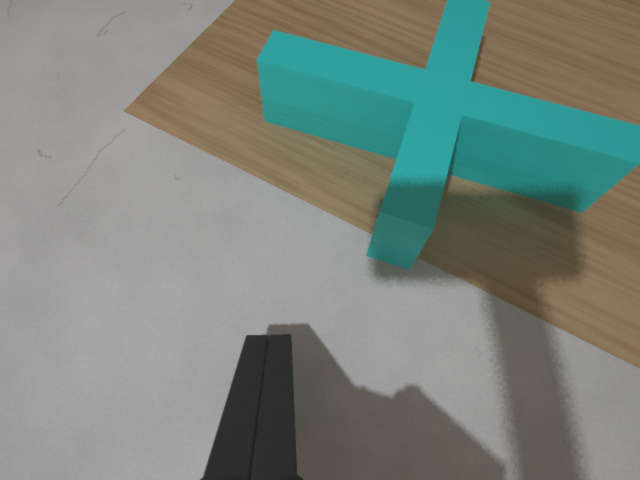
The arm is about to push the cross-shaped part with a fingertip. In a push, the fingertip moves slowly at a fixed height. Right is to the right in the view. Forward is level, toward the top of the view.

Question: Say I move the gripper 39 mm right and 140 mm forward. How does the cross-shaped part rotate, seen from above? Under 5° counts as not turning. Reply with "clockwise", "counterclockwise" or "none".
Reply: clockwise

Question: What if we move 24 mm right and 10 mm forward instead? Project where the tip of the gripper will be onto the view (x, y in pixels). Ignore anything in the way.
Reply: [352, 329]

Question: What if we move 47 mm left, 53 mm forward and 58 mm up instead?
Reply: [36, 55]
